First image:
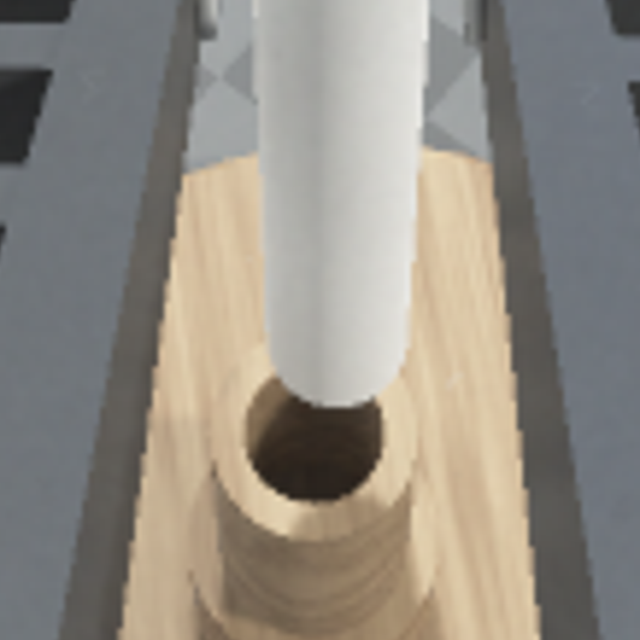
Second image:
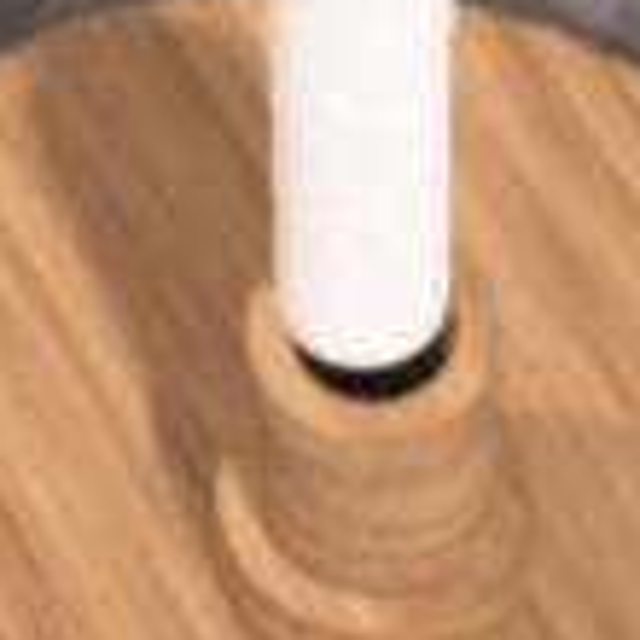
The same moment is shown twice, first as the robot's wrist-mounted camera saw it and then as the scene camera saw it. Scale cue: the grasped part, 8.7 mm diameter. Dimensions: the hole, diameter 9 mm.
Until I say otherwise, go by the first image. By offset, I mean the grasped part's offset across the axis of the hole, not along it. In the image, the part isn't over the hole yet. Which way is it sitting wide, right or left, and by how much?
Right, 1.3 mm
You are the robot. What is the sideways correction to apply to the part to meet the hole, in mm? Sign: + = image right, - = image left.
-1.3 mm
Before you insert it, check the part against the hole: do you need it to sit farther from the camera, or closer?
Closer
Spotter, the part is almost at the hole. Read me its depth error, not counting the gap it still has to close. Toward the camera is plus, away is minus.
-2.4 mm
